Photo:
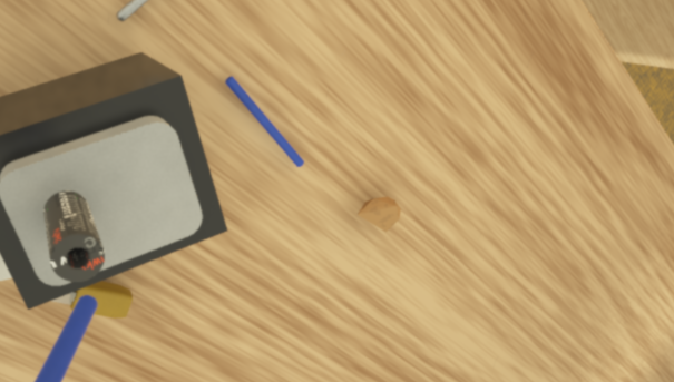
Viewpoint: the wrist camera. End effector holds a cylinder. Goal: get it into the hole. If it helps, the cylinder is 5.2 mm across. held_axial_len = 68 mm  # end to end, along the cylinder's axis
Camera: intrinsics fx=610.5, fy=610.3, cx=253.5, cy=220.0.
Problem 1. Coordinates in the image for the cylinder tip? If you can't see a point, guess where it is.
(88, 302)

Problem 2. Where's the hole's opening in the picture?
(78, 258)

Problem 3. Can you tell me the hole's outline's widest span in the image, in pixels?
24

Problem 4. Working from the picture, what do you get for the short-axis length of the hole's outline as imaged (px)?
21

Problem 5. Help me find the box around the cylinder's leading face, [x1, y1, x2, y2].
[81, 296, 95, 308]

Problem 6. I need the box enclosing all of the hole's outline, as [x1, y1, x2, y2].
[66, 248, 89, 269]

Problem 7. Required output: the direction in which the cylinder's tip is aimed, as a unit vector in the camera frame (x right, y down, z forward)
[0.00, -0.37, 0.93]

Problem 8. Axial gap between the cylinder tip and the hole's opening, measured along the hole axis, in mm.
27.5 mm

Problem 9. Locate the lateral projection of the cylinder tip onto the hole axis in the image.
(87, 299)

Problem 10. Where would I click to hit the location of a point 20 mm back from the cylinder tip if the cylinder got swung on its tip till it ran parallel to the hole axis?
(97, 341)

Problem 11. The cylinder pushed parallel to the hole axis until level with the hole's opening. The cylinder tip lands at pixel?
(78, 260)

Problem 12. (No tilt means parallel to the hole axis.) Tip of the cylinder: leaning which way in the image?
Right

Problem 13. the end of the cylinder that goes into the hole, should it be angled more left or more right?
left

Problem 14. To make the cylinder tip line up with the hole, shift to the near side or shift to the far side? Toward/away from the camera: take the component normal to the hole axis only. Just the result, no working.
near side

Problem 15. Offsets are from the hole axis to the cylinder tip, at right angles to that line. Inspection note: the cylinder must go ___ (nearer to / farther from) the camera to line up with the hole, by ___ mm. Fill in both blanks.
Nearer to, 0.8 mm
